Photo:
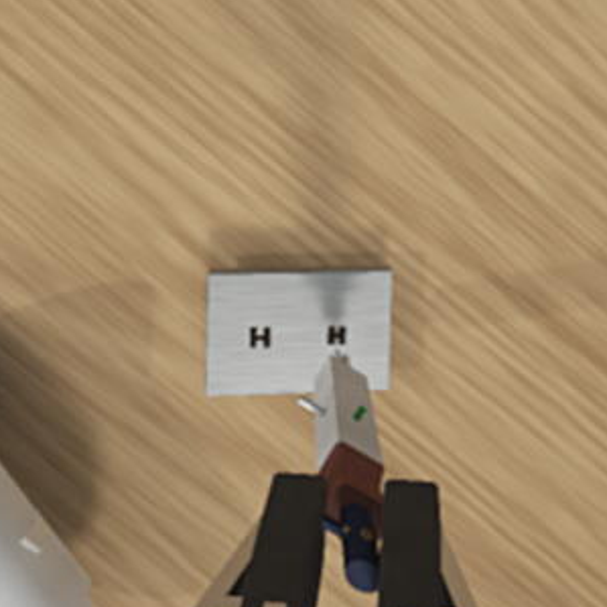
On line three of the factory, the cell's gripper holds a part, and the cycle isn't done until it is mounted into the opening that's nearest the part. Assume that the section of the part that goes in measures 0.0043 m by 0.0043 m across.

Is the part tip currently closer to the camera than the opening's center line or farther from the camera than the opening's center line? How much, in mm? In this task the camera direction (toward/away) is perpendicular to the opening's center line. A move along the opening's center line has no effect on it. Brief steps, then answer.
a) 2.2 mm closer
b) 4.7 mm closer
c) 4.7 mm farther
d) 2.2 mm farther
Tip at (337, 359), opening at (336, 335)
Gap along the axis ≈ 7.9 mm
Pushed straight in, it lands at (335, 344)
Its miss has a component of 8.4 px farther from the camera
Scale that way ≈ 3.78 px/mm
Offset = 8.4 / 3.78 = 2.2 mm
=> d
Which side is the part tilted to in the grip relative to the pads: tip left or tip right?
Left
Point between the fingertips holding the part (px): (354, 519)
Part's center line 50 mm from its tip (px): (353, 493)
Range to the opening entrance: 21.2 cm
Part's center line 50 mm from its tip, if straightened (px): (353, 493)
